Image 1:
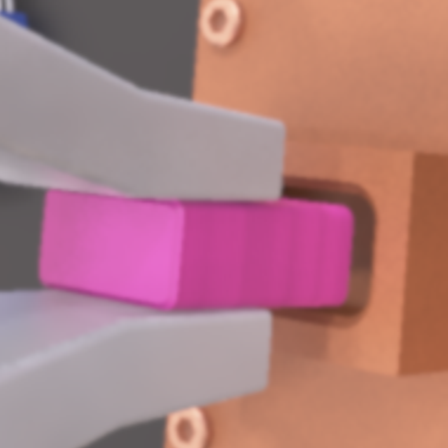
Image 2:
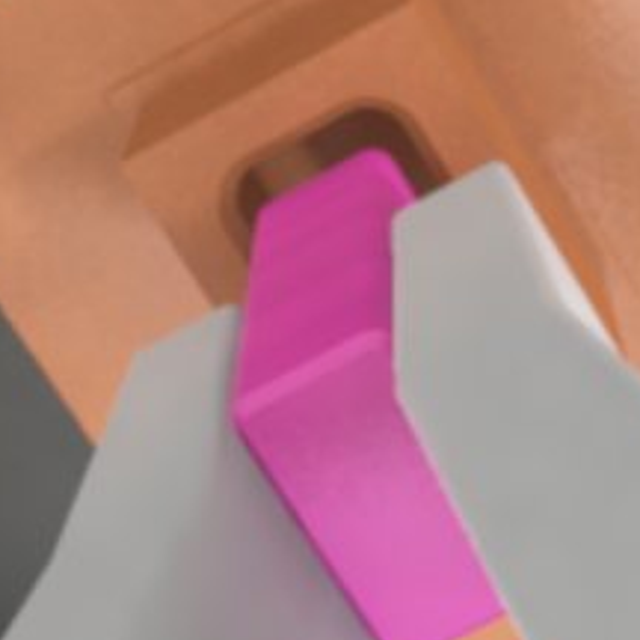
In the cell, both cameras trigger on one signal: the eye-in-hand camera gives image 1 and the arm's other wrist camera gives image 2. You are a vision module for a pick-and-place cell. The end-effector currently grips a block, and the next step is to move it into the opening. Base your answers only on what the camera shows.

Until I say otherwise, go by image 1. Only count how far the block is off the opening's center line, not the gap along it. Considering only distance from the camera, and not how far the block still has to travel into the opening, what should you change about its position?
Move it farther from the camera
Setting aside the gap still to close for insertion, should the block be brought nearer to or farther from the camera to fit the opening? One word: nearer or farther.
farther
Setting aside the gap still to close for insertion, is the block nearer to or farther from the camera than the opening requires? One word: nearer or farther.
nearer
